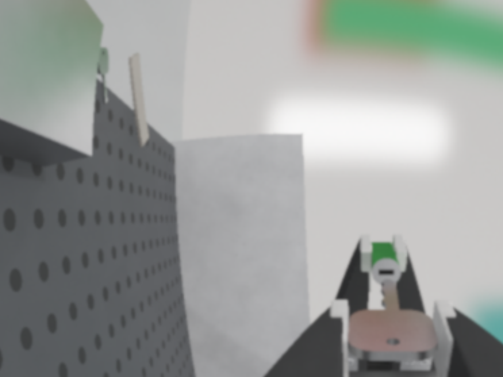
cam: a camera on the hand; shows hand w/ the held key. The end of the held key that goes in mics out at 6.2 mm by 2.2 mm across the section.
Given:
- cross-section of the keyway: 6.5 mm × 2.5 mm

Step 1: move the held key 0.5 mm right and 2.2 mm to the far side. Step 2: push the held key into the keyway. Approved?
No. That move goes the wrong way. Tilt the held key's back end 2.9° right, pivoting on its tip. Shift the held key 0.5 mm right and 2.2 mm to the near side. Then slide it straight in.
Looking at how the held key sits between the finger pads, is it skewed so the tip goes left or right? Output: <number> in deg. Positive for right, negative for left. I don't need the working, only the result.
2.7
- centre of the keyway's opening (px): (386, 272)
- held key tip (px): (387, 281)
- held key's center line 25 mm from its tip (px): (389, 307)
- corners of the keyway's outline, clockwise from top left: (378, 269), (394, 269), (394, 275), (378, 275)
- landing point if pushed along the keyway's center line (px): (386, 277)
